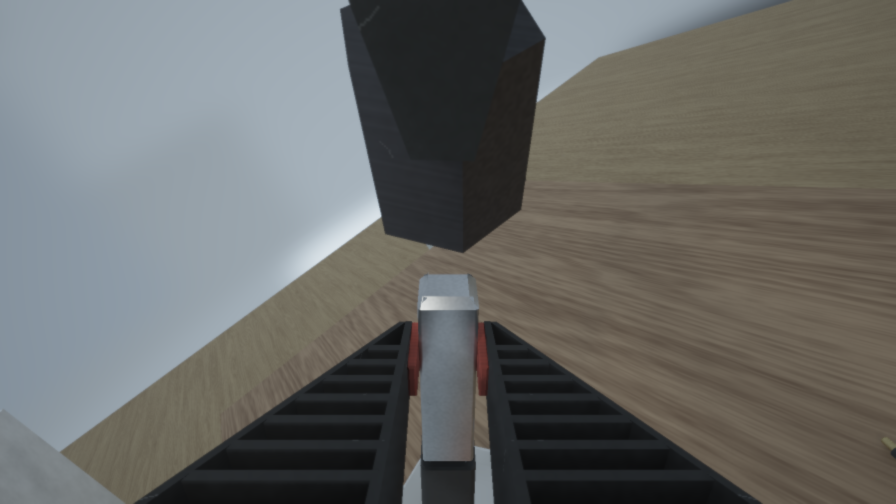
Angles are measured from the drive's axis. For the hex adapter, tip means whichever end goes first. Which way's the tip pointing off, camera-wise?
Away from the camera.
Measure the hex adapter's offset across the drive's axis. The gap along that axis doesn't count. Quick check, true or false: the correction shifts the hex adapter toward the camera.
True
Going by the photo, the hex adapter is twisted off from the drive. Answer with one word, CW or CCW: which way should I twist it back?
CCW
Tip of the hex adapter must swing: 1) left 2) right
1
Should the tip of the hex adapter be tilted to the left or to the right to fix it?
The tip should be tilted to the left.
